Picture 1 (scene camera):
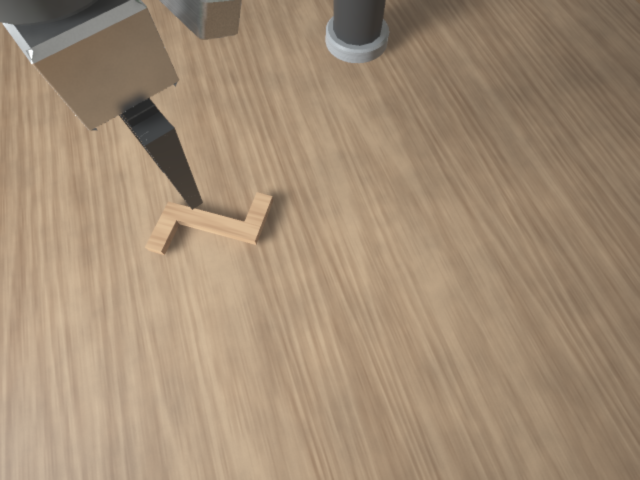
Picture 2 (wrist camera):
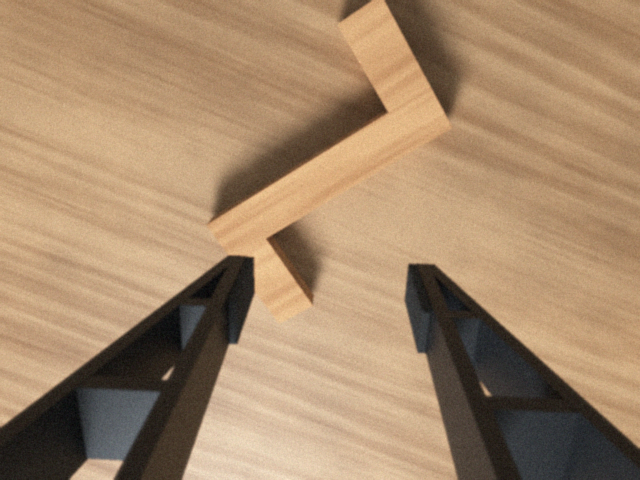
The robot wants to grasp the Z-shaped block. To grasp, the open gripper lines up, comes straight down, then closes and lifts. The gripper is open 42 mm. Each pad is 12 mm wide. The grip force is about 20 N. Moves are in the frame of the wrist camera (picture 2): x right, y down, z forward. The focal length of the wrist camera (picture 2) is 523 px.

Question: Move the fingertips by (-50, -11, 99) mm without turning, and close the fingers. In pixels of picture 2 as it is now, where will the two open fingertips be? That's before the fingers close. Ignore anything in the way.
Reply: (175, 236) and (264, 240)

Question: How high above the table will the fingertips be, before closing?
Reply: 3 mm

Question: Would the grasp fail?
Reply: Yes.

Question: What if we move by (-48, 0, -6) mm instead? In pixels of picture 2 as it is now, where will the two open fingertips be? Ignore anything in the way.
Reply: (73, 276) and (229, 283)

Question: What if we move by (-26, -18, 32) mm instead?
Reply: (188, 215) and (312, 220)

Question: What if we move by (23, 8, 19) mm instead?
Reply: (334, 296) and (467, 302)

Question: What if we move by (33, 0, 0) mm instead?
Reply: (373, 274) and (525, 281)
